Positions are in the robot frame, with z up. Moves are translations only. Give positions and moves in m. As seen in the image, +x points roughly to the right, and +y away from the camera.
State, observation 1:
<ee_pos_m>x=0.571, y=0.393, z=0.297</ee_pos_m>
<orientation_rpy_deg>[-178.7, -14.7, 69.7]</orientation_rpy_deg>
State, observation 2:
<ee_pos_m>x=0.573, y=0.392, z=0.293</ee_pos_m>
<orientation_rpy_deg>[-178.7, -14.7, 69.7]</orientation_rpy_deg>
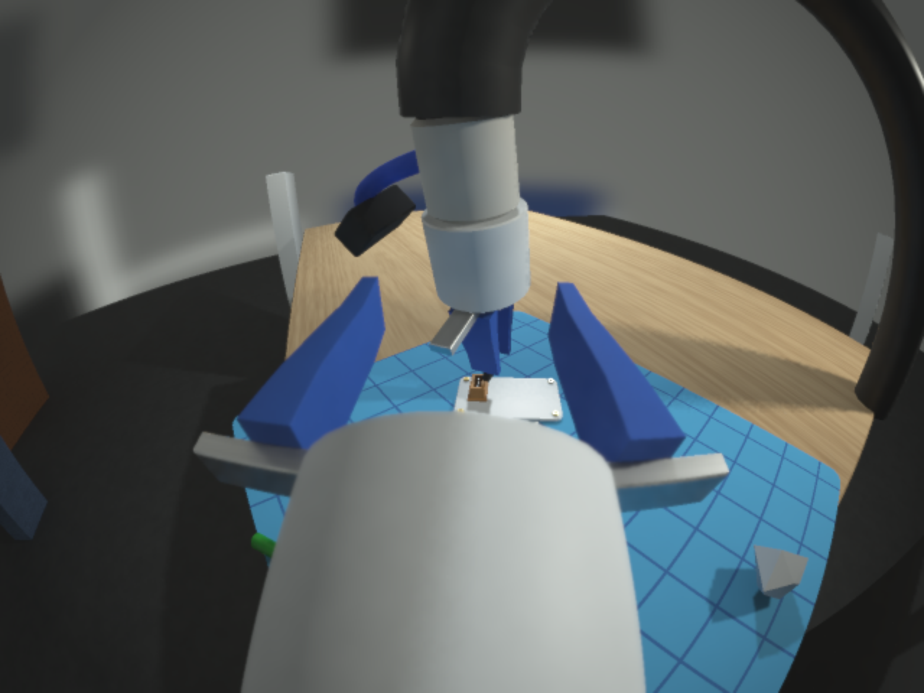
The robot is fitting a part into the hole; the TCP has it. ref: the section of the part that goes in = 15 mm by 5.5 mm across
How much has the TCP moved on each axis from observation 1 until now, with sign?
x=0.002, y=-0.001, z=-0.004
